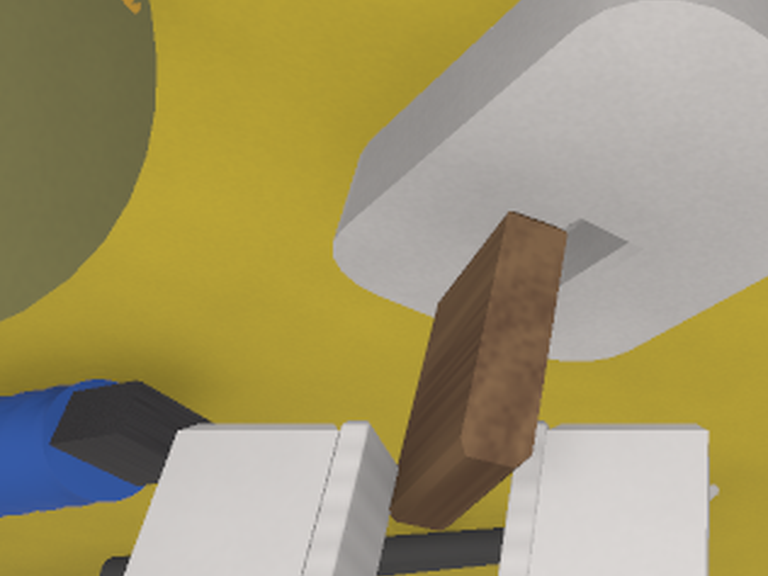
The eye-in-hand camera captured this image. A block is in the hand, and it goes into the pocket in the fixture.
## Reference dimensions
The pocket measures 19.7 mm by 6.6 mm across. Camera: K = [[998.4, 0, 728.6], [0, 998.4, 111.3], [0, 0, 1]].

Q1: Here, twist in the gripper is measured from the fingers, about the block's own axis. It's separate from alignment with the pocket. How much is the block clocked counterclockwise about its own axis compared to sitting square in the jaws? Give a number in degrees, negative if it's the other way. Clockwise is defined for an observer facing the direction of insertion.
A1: -32

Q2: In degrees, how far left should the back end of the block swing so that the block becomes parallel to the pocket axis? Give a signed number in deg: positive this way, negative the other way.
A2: -1

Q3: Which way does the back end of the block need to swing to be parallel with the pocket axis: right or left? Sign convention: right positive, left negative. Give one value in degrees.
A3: 1

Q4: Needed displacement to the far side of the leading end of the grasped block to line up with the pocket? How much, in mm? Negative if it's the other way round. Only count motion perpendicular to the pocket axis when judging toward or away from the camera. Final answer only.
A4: 12.3

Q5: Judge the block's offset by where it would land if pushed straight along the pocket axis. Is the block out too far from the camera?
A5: No

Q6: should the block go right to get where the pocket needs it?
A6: yes

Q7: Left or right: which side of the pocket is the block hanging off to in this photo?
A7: left

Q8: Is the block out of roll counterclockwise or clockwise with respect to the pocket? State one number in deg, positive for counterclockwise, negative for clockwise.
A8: 12

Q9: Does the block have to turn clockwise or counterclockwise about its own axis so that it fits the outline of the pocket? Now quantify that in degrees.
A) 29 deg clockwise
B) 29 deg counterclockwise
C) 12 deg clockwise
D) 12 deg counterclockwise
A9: C
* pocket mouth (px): (552, 272)
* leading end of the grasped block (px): (501, 261)
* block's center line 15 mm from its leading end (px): (471, 404)
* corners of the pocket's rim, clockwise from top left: (479, 294), (581, 225), (630, 249), (526, 314)
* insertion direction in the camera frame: [0.00, -0.76, 0.66]
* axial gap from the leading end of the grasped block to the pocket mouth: 6.9 mm
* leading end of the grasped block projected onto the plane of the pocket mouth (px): (511, 204)
